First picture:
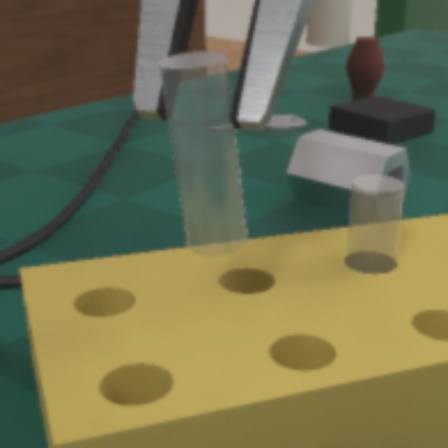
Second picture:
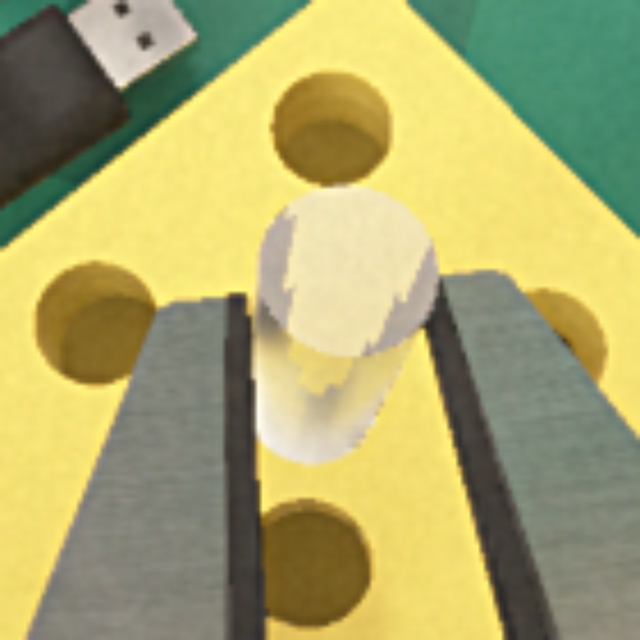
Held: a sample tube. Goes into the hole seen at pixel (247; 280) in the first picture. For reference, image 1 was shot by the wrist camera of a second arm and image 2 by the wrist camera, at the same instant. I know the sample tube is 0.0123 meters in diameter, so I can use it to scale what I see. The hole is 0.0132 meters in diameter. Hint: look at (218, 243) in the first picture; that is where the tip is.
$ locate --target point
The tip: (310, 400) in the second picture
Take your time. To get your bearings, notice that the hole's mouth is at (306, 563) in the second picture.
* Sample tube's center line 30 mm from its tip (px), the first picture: (198, 100)
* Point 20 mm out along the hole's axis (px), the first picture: (248, 199)
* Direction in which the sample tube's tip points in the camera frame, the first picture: [0.07, 0.86, 0.50]
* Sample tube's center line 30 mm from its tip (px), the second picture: (338, 302)
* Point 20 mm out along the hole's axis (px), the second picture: (301, 556)
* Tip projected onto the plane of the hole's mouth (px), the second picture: (313, 421)
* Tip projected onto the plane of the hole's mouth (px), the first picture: (218, 307)

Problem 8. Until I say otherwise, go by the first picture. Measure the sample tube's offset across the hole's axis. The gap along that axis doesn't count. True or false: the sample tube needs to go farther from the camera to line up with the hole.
True

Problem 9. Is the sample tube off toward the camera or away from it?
toward

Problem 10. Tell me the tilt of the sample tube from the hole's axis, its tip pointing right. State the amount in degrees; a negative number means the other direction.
7

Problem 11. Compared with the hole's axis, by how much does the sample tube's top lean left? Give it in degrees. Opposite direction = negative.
7

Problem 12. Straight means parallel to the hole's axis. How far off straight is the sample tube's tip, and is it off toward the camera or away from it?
3°, away from the camera
